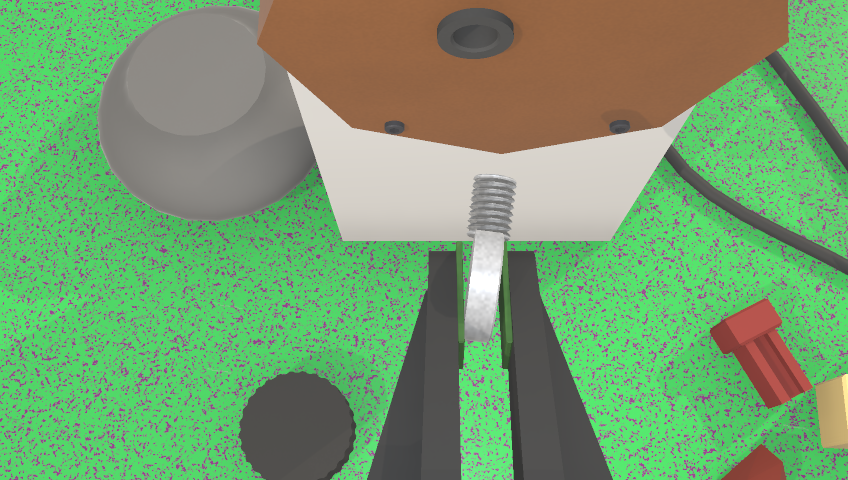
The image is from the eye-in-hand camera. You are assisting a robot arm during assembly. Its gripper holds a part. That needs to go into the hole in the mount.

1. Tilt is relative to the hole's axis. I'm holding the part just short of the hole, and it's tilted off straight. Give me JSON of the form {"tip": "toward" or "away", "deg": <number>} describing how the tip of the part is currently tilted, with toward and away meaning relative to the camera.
{"tip": "toward", "deg": 10}
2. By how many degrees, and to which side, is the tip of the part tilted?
8° to the right
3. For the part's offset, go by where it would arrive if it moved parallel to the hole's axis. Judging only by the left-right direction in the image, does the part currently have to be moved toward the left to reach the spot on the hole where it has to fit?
Yes
